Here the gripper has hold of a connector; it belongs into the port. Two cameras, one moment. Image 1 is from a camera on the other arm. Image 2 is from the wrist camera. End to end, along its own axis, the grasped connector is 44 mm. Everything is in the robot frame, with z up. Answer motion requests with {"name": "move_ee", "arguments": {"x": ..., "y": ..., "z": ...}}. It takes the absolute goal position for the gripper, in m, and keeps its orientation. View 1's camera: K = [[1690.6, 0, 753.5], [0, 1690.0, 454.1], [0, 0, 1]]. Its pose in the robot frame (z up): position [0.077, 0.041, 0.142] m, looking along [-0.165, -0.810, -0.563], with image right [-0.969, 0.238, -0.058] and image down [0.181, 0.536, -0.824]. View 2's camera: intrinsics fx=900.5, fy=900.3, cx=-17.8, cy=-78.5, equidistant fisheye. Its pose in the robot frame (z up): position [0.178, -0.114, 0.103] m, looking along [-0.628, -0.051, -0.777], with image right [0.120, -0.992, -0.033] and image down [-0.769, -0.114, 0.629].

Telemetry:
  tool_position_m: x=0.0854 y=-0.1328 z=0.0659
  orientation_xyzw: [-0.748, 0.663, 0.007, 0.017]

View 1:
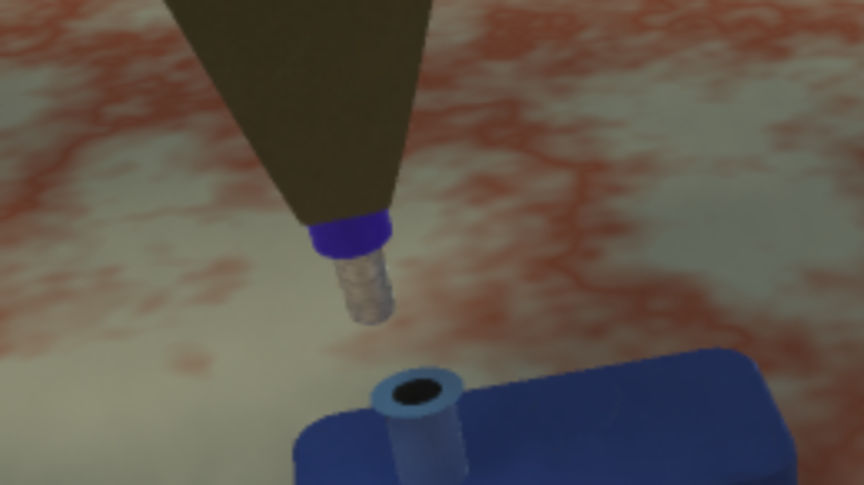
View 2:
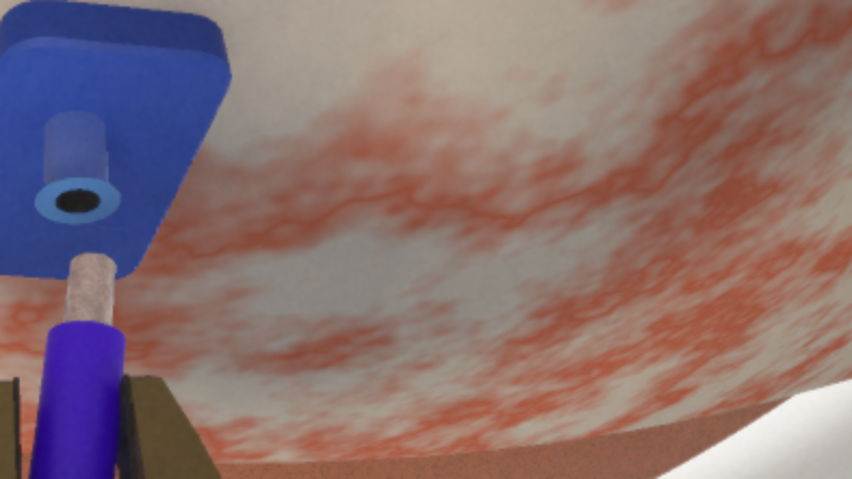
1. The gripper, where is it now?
x=0.0854 y=-0.1328 z=0.0659
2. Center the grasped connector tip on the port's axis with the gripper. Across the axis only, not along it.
{"name": "move_ee", "arguments": {"x": 0.0823, "y": -0.1318, "z": 0.0659}}
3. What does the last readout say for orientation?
[-0.748, 0.663, 0.007, 0.017]
